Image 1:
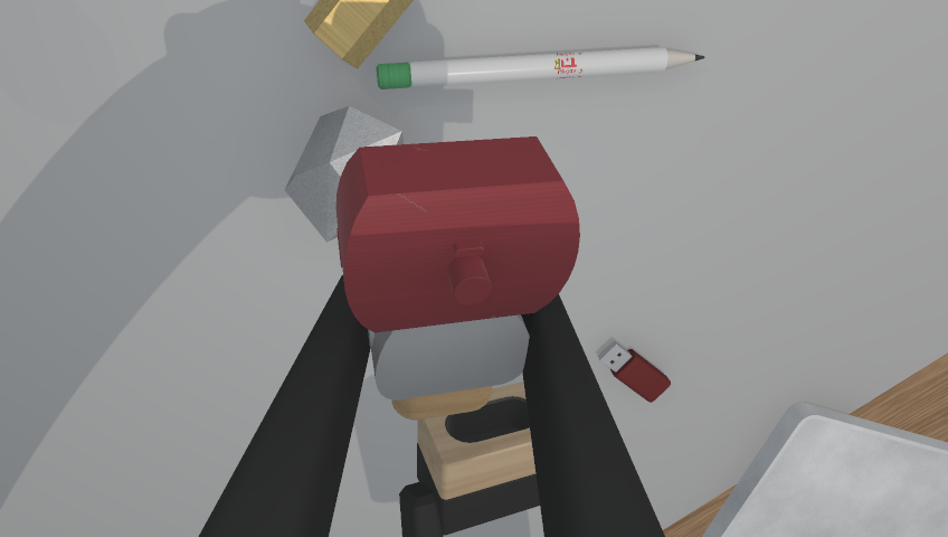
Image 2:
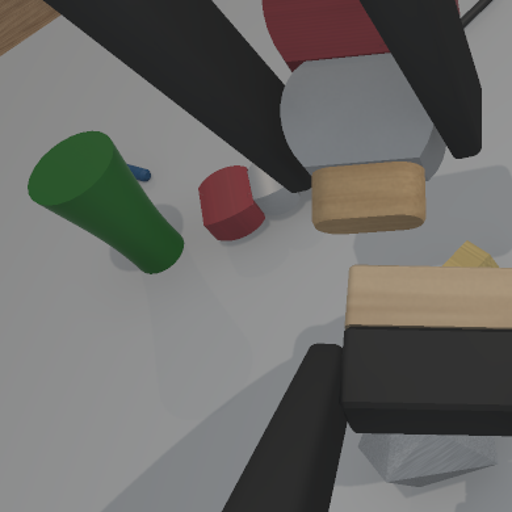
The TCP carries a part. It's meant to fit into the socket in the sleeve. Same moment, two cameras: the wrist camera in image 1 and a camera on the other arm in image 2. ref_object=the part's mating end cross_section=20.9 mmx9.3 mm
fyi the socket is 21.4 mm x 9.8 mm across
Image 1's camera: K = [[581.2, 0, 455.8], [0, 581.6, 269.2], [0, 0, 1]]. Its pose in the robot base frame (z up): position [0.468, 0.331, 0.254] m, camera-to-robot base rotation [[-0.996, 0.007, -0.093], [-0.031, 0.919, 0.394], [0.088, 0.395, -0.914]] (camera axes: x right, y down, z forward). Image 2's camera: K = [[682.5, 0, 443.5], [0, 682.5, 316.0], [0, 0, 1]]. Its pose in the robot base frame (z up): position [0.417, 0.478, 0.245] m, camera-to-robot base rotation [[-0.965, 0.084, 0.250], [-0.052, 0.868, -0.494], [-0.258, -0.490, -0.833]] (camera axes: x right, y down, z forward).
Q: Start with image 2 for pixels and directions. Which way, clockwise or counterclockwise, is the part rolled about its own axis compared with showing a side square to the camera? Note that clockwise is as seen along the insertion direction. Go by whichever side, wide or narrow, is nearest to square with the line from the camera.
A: clockwise
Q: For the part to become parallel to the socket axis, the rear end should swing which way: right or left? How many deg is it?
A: right, 4°
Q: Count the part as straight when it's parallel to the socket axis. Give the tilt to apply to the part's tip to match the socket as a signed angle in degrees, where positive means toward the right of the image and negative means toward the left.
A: -4°
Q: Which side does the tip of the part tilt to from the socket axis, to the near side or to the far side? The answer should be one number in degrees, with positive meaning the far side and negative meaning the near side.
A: 12
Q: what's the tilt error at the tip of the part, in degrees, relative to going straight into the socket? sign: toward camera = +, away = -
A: -12°
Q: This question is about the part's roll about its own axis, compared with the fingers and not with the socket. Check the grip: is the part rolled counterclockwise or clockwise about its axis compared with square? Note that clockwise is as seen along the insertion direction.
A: counterclockwise
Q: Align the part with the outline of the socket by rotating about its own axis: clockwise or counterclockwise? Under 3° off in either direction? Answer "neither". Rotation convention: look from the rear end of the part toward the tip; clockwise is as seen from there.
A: counterclockwise
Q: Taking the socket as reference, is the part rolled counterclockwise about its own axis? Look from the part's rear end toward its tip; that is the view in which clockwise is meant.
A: no
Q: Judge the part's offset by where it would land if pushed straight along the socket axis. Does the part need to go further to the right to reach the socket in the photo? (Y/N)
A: Y
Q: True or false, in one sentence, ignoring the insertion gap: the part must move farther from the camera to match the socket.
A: True, it must move farther from the camera.
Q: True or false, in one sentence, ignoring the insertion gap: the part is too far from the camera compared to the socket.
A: False, it is not too far from the camera.
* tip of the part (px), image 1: (441, 397)
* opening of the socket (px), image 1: (492, 418)
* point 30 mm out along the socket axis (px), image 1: (503, 310)
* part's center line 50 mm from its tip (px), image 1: (456, 204)
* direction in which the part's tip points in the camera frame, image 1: [-0.06, 0.73, 0.68]
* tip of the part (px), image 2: (369, 225)
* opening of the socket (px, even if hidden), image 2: (441, 289)
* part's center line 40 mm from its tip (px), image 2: (365, 24)
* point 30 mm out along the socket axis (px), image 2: (443, 147)
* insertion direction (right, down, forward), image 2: [-0.02, 0.93, -0.38]
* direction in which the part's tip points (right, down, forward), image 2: [0.04, 0.98, -0.18]
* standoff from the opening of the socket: 12 mm
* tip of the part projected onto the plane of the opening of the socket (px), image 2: (365, 283)
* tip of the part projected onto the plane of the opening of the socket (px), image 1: (440, 437)
